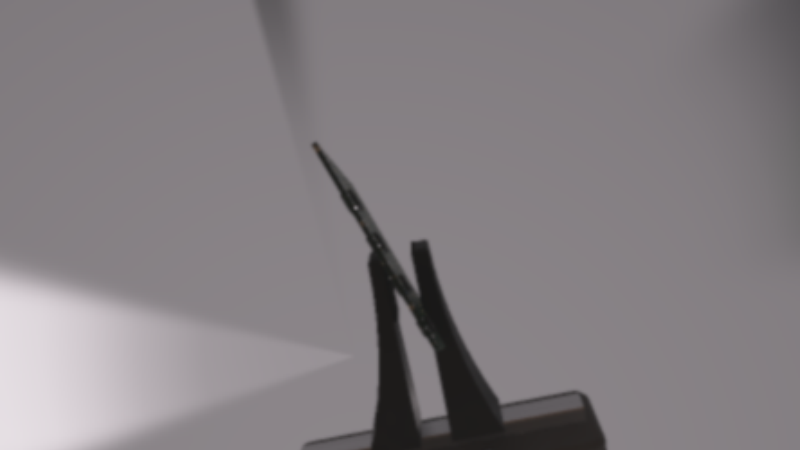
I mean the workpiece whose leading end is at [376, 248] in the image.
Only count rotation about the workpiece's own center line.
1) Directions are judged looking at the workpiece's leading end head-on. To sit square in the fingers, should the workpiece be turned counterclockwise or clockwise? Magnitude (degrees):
Clockwise, 20 degrees

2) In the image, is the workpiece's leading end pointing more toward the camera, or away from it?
Toward
